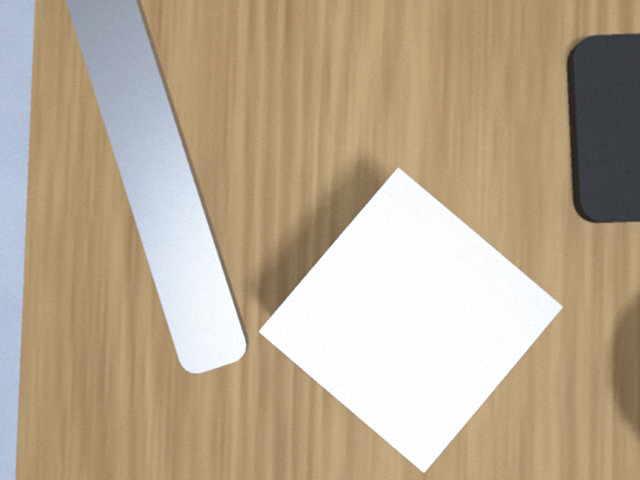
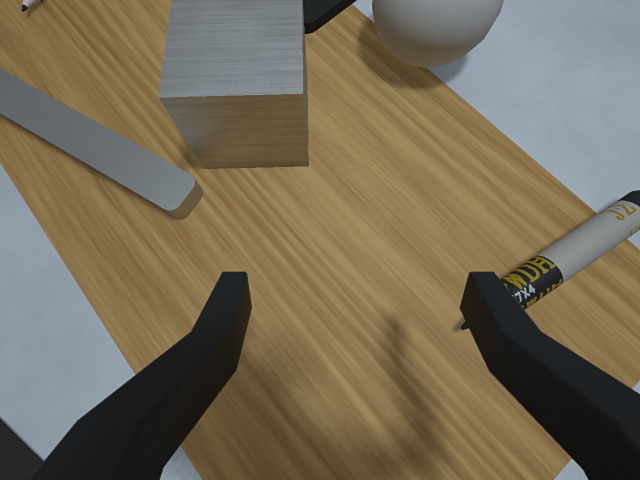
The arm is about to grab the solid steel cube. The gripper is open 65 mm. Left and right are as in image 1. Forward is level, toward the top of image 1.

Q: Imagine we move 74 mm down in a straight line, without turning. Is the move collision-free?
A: No
